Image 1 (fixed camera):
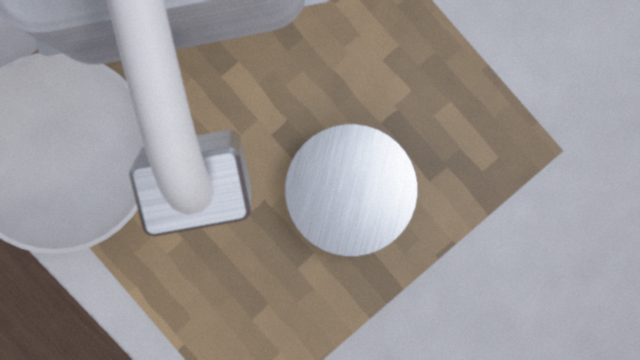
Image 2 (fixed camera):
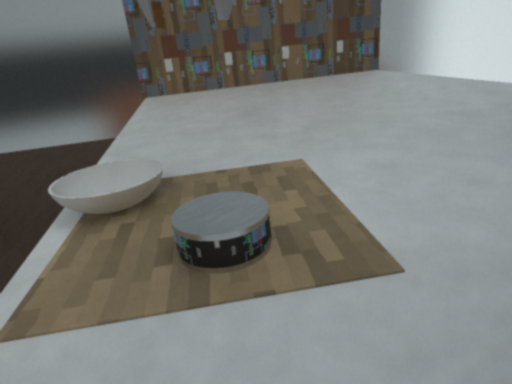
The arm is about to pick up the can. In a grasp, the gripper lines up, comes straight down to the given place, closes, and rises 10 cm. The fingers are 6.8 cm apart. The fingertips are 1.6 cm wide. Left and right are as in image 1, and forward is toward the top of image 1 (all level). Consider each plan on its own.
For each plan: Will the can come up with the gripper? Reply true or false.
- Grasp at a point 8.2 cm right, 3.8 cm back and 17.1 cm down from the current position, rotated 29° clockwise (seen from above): false
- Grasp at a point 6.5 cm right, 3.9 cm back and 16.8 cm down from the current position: false
